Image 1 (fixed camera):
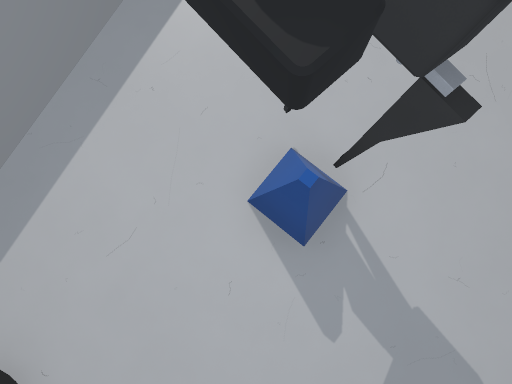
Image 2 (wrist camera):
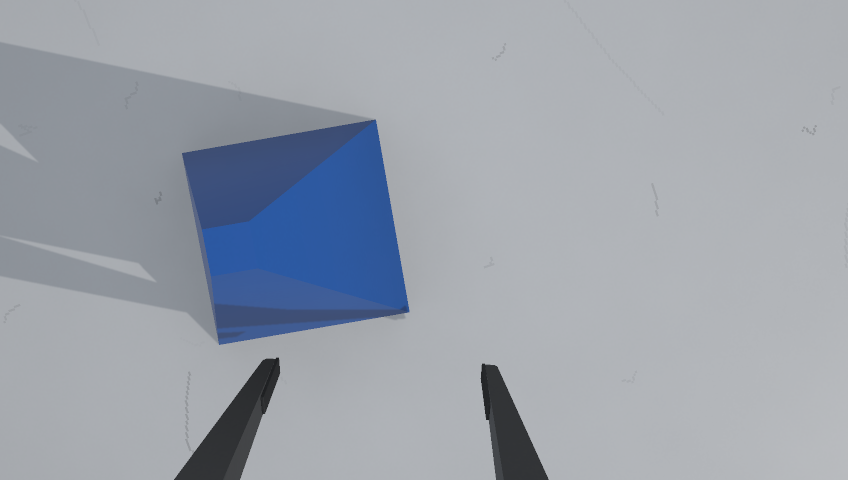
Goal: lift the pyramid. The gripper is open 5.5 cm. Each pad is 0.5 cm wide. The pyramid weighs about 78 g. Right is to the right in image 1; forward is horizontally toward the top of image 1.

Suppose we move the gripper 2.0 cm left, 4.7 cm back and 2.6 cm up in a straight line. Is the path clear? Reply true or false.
false
